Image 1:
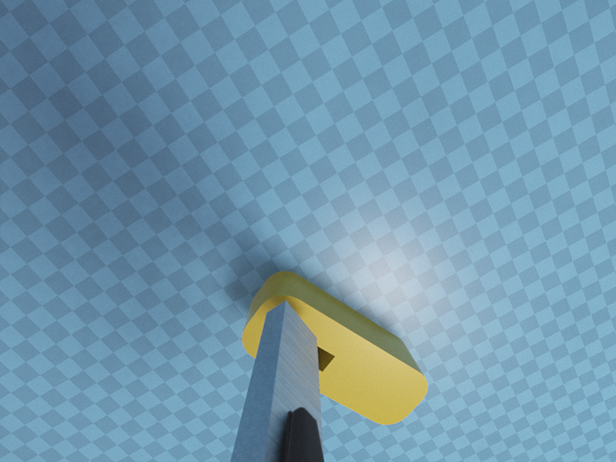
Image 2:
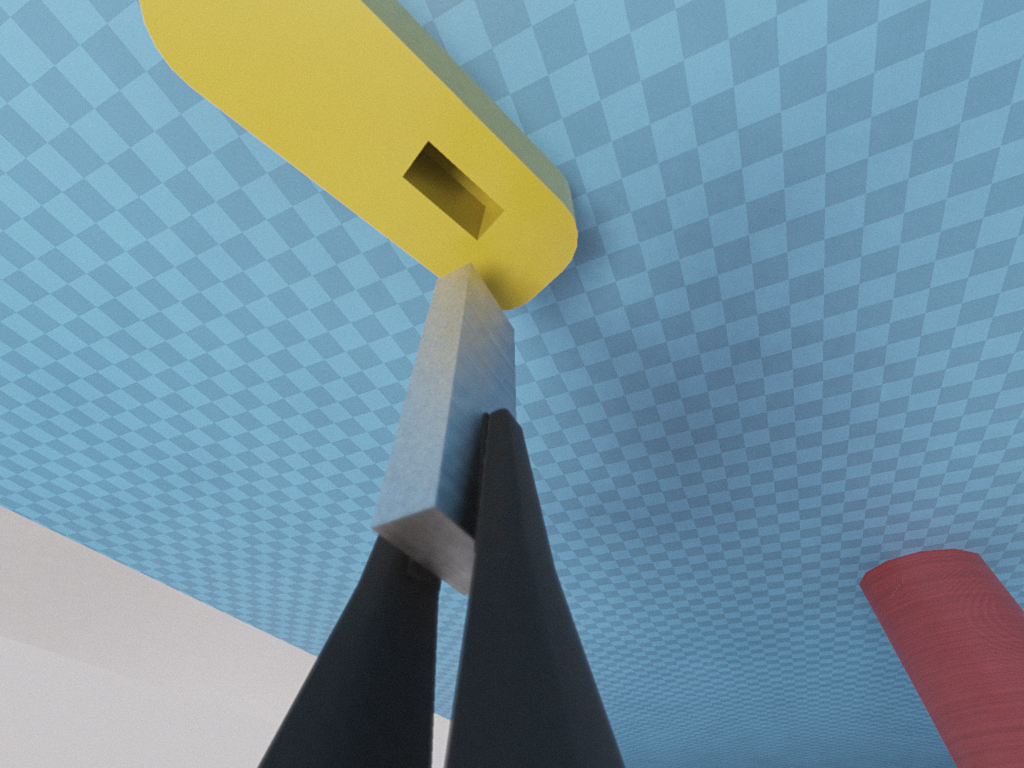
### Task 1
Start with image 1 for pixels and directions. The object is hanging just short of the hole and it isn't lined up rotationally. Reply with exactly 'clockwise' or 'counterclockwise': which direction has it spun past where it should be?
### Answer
clockwise
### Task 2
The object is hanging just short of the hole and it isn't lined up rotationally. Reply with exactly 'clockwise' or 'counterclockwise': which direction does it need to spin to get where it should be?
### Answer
counterclockwise
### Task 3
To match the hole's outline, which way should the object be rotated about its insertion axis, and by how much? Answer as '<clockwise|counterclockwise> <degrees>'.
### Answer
counterclockwise 19
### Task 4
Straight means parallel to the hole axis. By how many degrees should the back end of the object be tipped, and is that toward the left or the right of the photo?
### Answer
3°, toward the right.
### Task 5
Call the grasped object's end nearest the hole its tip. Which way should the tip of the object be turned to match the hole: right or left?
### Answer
Left
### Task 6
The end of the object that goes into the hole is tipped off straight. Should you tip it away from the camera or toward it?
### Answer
away
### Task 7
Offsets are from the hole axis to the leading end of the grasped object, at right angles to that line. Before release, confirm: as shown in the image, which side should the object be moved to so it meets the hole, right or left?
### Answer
Right
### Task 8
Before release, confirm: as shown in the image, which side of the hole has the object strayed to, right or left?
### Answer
Left
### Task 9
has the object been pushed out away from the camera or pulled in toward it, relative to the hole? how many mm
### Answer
pulled in toward the camera, 23.1 mm
